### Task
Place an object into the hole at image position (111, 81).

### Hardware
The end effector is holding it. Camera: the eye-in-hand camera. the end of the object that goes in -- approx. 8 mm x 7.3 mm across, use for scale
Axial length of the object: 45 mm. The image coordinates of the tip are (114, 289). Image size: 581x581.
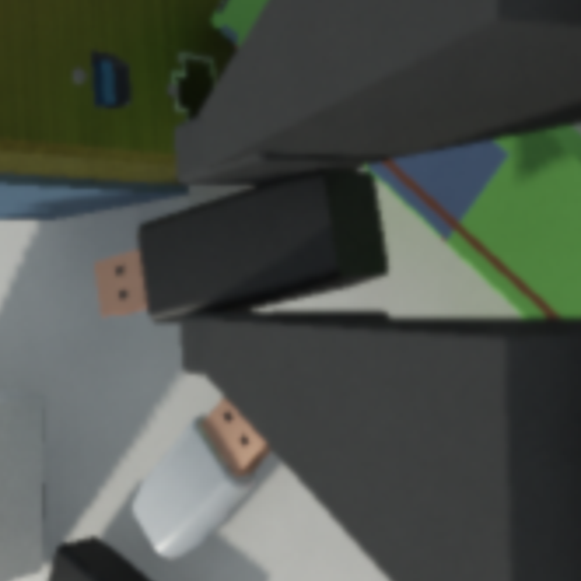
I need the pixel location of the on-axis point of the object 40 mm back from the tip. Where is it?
(322, 231)

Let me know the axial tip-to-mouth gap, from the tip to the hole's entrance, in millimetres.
0.6 mm

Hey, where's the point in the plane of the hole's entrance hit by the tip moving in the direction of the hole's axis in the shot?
(112, 289)

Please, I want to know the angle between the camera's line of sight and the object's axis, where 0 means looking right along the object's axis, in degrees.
42.2 degrees

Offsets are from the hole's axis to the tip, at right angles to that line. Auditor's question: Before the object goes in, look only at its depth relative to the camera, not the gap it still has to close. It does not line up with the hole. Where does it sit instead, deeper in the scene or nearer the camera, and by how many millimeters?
Nearer the camera, 9.1 mm

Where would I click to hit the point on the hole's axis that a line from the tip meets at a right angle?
(114, 80)

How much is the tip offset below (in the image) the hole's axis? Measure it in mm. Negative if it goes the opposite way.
30.6

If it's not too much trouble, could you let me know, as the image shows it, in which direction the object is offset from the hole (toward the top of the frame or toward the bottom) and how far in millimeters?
Toward the bottom of the frame, 30.6 mm

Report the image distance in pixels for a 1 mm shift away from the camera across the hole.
4.7

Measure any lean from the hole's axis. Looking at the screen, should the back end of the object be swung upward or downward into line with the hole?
downward

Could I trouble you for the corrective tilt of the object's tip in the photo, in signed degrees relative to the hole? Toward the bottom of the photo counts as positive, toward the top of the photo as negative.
-6.1°

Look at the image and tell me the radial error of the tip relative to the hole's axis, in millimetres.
31.9 mm
